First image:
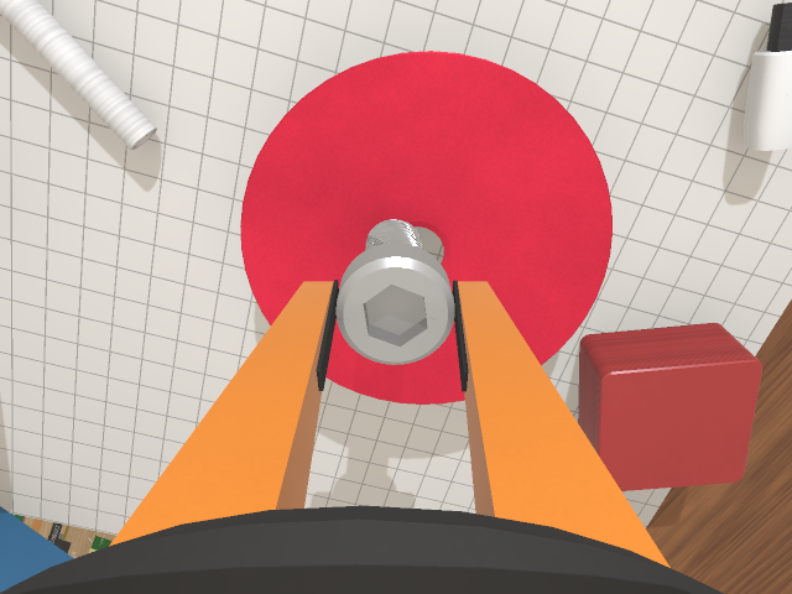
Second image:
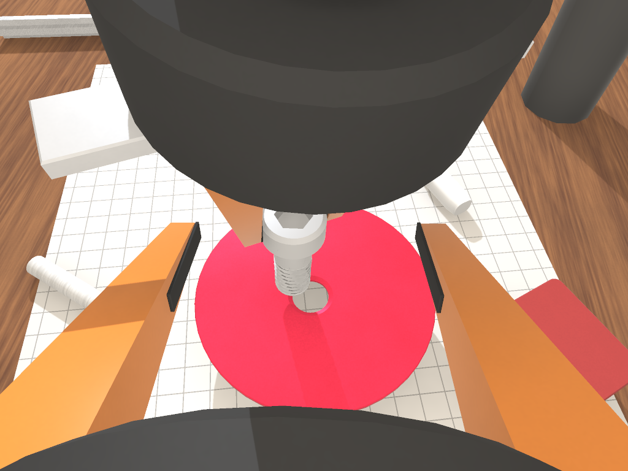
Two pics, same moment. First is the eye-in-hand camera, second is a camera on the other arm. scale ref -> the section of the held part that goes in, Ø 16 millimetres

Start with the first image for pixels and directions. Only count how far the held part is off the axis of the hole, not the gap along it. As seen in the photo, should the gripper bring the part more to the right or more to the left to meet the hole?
It should bring it more to the right.
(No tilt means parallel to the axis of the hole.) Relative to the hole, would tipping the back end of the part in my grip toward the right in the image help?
No
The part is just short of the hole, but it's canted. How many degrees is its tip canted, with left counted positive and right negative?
+2.0°
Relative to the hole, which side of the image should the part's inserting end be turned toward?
Right
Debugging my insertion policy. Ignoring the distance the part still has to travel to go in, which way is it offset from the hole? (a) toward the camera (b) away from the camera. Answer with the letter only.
a
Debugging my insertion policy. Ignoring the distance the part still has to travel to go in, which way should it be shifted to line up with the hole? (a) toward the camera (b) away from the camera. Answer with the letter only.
b
